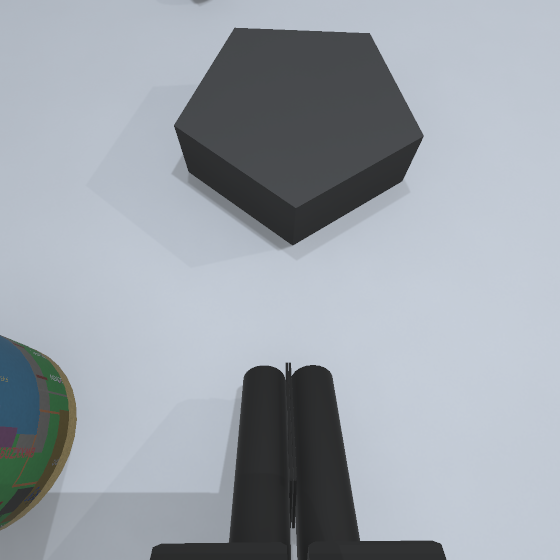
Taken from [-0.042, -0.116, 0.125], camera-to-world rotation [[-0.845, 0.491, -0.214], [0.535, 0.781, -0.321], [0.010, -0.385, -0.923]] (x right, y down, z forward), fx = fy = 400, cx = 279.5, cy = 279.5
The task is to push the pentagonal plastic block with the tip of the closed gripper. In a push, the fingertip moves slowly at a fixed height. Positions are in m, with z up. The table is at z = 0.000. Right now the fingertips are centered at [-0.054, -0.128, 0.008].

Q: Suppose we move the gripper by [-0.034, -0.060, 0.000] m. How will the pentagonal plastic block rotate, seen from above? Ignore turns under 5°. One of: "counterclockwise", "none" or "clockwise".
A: none

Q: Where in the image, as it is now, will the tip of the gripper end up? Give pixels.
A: [276, 184]

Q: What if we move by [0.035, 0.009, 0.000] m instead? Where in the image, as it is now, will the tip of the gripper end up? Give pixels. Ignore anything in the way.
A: [192, 489]

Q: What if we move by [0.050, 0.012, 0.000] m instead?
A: [143, 538]
